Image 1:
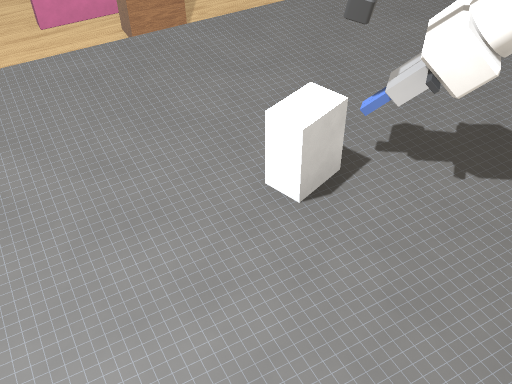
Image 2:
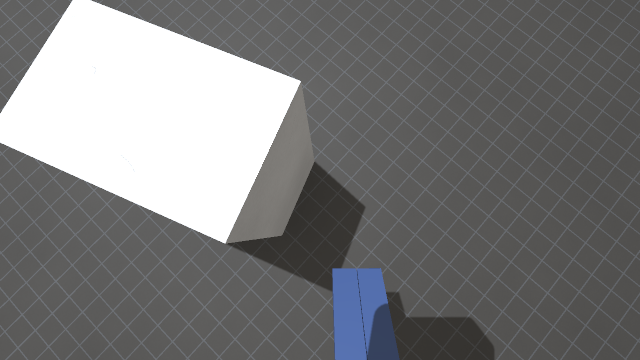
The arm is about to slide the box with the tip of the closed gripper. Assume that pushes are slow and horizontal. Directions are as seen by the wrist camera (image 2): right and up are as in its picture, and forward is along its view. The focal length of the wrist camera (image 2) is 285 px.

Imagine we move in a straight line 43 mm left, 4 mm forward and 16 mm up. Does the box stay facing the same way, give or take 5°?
No.

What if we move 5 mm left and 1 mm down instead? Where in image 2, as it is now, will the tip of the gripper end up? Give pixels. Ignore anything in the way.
[342, 281]

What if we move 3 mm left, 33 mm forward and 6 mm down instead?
[340, 266]
